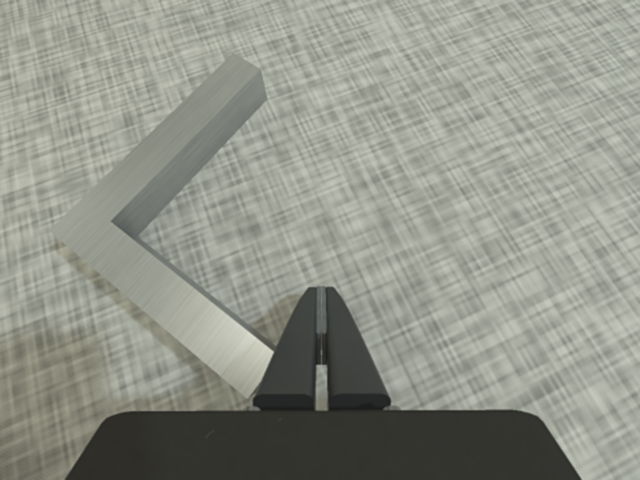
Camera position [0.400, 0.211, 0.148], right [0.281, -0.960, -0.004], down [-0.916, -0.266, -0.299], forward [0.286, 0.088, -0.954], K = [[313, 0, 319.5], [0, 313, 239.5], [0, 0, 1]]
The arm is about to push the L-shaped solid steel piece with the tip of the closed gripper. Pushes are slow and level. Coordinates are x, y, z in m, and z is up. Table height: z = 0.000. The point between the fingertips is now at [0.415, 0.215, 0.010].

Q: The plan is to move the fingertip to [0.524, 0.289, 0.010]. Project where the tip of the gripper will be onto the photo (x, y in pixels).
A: [248, 73]

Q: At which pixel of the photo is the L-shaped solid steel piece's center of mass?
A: [178, 214]

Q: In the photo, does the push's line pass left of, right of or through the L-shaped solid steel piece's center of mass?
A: Right of it

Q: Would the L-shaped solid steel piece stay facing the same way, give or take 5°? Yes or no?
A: No
